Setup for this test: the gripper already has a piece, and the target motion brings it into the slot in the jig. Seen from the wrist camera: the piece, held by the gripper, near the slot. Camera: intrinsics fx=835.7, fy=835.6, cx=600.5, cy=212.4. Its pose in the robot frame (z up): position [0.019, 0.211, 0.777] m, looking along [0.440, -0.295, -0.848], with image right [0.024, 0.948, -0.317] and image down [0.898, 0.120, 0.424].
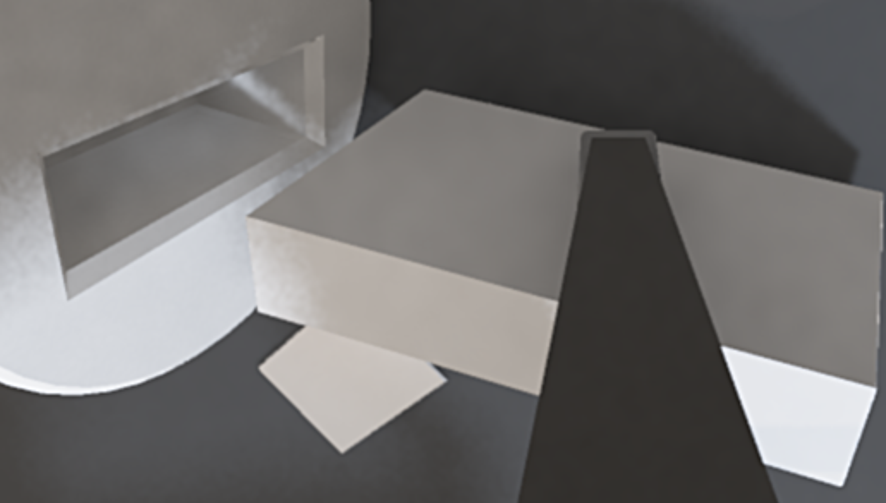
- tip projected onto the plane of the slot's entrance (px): x=264, y=159
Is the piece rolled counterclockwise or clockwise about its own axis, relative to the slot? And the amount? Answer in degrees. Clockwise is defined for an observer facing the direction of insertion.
counterclockwise, 1.9°
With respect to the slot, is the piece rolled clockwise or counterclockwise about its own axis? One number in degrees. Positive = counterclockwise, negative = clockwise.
1.9
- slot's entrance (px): x=214, y=148
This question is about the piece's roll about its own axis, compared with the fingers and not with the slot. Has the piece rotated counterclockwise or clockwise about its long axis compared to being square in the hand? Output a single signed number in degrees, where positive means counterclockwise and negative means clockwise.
-0.9
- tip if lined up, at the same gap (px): x=308, y=178
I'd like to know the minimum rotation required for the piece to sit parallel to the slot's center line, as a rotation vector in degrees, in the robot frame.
[1, 0, -2]
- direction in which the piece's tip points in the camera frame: [-0.95, -0.23, 0.21]
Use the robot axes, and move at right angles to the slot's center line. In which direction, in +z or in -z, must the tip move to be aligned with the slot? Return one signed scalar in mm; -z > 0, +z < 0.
-9
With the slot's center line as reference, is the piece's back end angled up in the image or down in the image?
up
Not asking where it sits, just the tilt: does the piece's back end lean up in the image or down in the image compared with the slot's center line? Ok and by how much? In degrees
up, 2.6°
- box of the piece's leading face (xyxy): [244, 89, 424, 310]
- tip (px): x=350, y=186
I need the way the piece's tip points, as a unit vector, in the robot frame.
[-0.14, -0.99, 0.02]
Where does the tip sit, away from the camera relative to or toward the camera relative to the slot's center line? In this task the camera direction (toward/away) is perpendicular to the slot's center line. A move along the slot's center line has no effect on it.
away
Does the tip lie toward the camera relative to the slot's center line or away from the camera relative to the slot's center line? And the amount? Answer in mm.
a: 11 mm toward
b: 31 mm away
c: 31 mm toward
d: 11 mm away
d
